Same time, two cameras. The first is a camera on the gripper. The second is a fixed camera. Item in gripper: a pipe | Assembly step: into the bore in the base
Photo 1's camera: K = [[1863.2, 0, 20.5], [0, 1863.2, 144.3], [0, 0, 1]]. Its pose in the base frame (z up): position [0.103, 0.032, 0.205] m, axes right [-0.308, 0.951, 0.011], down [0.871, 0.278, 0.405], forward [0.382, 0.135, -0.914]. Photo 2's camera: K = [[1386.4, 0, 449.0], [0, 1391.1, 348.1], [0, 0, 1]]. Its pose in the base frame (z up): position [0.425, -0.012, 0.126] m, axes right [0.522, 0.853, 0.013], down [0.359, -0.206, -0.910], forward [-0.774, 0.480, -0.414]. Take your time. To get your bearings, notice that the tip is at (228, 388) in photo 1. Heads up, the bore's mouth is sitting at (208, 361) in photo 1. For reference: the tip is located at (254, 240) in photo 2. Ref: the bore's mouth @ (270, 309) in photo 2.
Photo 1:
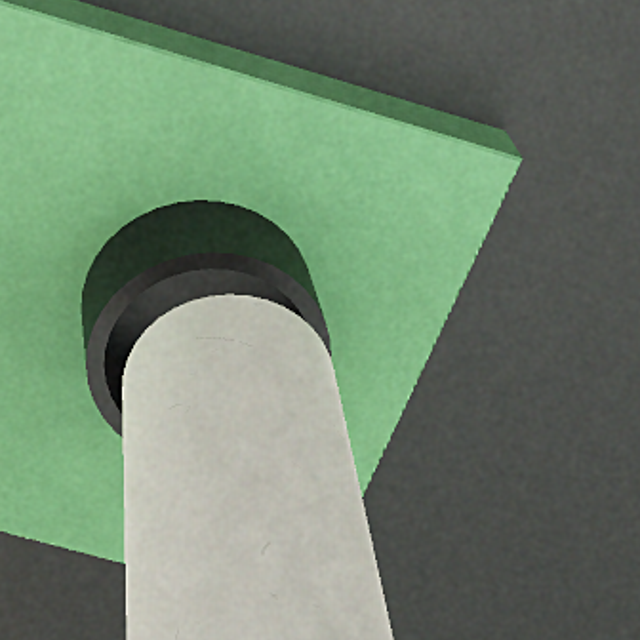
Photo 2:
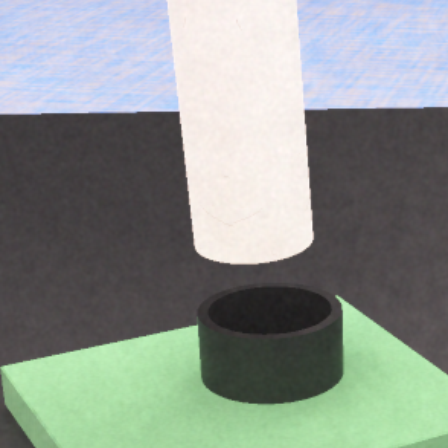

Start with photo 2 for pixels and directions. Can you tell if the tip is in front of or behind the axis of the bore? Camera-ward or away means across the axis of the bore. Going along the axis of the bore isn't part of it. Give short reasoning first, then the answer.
Photo 2: tip at (254, 240), bore at (270, 309)
Photo 1: tip at (228, 388), bore at (208, 361)
Let g be the gap along the axis, d the offset away from photo 2's camera, and s the offset to the right in photo 2
s ≈ -2.4 mm
In photo 2 it looks 13.2 mm out along the axis: 0.92 g + 0.39 d = 13.2
In photo 1 it looks 1.5 mm across the axis (right is positive): 0.81 d + 0.59 s = 1.5
Solving: g = 12.8 mm, d = 3.6 mm
Answer: Behind

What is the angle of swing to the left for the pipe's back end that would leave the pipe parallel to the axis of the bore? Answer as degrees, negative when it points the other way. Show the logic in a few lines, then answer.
Tip at (254, 240)
30 mm back along its center line: (240, 86)
If it were straight, that would be at (246, 84)
The difference has a component of 6.7 px to the left
At about 5.57 px/mm, that's 6.7 / 5.57 = 1.2 mm
Its back end leans asin(1.2 / 30) = 2° that way, so its tip points to the right
Answer: -2

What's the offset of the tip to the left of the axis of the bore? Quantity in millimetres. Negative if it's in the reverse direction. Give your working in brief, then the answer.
Tip at (254, 240), bore at (270, 309)
Gap along the axis ≈ 12.8 mm
Pushed straight in, it lands at (257, 302)
Its miss has a component of 12.5 px to the left
Scale that way ≈ 5.21 px/mm
Offset = 12.5 / 5.21 = 2.4 mm
Answer: 2.4

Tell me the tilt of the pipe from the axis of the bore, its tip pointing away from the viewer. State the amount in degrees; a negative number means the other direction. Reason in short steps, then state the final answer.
If it were straight, the pipe would be seen about 70° from end-on
It's seen about 68° from end-on
Its back end leans 70 - 68 = 2° toward the viewer, so its tip points away from the viewer
Answer: 2
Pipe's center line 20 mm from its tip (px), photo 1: (241, 496)
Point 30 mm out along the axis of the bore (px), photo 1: (240, 517)
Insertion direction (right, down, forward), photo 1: [-0.01, -0.40, 0.91]
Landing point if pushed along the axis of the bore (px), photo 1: (215, 328)

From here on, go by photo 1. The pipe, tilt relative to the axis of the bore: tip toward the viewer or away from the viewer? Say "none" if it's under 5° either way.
none

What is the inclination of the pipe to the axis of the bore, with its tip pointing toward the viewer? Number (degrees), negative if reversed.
-1
